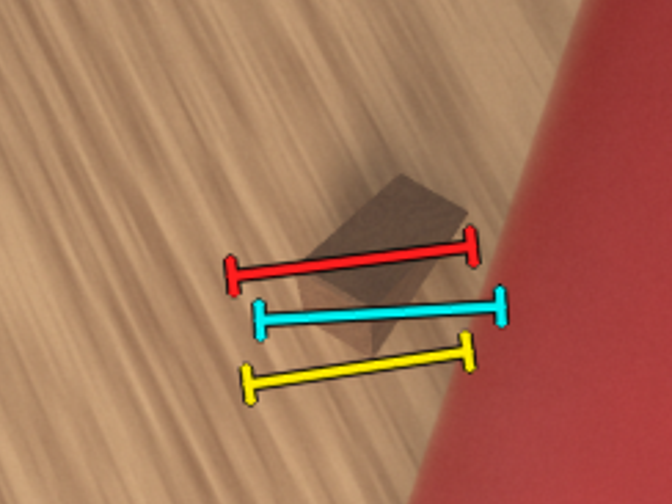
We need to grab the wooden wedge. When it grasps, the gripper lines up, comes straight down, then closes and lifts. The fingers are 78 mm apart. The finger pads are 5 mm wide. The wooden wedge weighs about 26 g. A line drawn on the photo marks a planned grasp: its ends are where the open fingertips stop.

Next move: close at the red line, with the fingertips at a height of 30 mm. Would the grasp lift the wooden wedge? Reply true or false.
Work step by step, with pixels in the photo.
Open fingertips: (232, 276) and (471, 246)
Way in: clear.
The fingers overlap it by 13 mm from their tips.
They meet a corner or a slope.
That's too steep for friction to hold.
Answer: false
